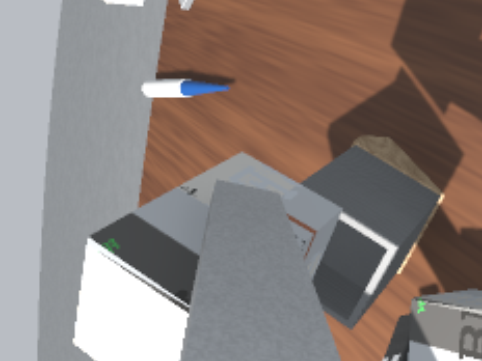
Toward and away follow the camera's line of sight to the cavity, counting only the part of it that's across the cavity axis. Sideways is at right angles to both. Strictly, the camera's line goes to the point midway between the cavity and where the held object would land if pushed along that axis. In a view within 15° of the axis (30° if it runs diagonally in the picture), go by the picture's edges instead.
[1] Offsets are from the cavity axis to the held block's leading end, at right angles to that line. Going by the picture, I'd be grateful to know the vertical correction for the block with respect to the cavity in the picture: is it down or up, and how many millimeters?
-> Down, 16.6 mm
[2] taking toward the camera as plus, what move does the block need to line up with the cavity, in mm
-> -17.1 mm
